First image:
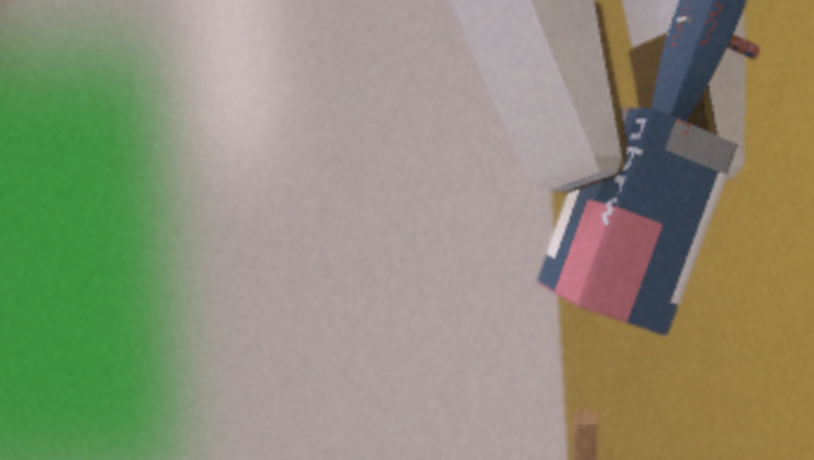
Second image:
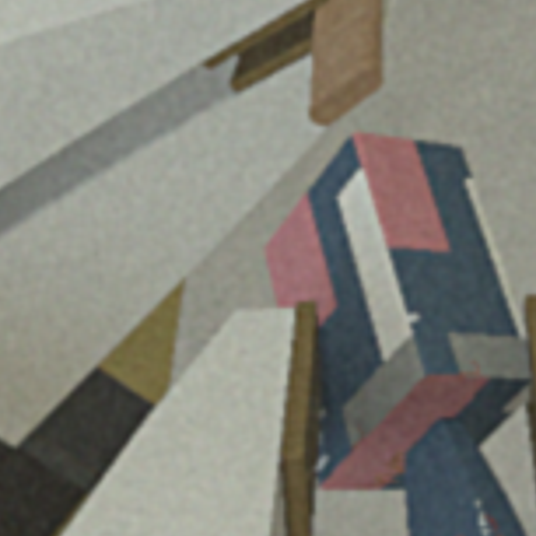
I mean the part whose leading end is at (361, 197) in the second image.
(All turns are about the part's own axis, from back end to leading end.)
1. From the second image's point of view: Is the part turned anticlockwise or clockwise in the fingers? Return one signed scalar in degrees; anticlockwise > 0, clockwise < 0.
-31.7

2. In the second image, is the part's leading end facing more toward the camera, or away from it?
Away

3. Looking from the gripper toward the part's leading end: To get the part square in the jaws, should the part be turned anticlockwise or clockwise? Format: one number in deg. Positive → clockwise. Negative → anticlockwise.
-31.7
